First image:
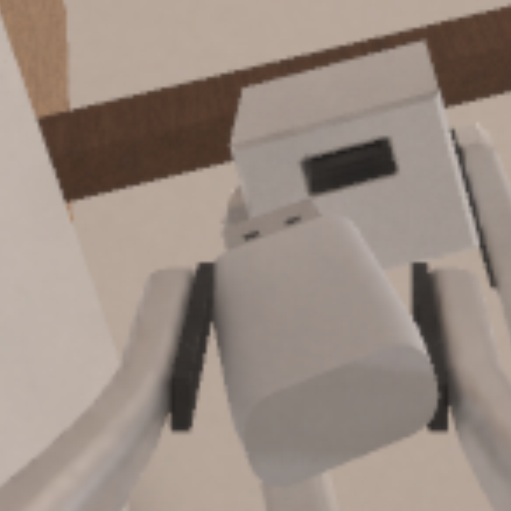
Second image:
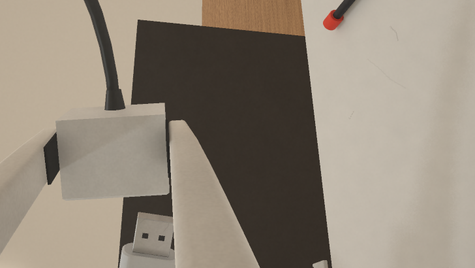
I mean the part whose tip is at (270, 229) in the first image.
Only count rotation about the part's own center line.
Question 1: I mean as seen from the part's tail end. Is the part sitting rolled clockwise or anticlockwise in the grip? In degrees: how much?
15.5° anticlockwise
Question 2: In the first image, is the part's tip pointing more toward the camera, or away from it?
Away
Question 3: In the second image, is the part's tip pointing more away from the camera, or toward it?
Toward
